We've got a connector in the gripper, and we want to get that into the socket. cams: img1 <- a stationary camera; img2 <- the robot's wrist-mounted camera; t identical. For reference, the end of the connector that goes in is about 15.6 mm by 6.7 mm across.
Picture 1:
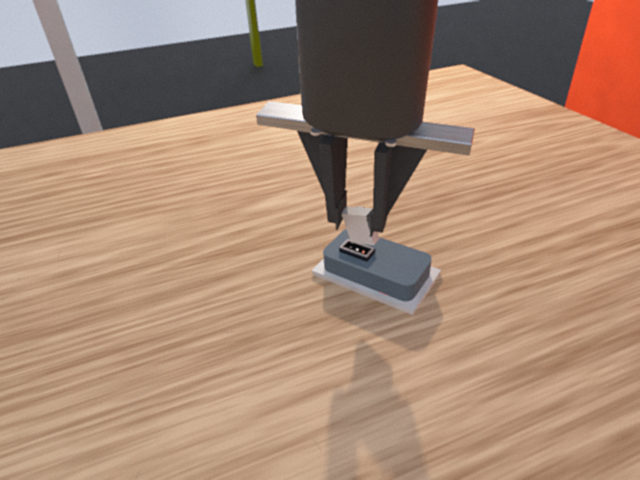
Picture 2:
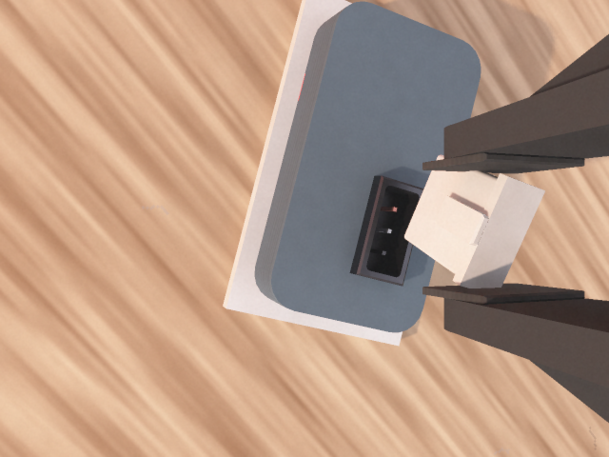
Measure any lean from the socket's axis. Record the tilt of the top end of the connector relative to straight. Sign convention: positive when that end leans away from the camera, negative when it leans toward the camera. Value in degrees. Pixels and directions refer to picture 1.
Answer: 4°
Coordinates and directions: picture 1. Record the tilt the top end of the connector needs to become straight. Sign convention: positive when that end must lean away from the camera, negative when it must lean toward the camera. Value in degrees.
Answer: -4°
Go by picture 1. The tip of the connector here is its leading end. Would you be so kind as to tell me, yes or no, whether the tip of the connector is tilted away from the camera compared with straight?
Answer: No
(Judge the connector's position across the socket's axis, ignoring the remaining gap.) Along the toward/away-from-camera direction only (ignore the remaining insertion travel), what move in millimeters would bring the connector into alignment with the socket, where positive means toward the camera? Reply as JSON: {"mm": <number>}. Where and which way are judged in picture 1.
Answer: {"mm": -4.9}
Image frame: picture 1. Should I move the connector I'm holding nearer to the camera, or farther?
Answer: I should move it farther.
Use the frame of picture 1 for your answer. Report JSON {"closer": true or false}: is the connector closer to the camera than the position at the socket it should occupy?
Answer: {"closer": true}
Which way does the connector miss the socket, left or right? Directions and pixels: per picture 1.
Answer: right
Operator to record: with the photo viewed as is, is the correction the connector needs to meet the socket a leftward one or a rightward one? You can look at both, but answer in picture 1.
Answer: Leftward
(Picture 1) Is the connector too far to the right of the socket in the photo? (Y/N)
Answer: Y
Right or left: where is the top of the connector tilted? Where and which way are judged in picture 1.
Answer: left
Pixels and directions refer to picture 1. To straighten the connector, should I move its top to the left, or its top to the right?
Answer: Top to the right
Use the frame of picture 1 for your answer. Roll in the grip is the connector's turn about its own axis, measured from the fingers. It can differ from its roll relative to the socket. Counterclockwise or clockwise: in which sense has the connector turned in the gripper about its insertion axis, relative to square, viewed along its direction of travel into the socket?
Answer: Clockwise
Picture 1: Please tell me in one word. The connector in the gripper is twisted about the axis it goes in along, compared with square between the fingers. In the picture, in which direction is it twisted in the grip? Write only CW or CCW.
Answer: CW
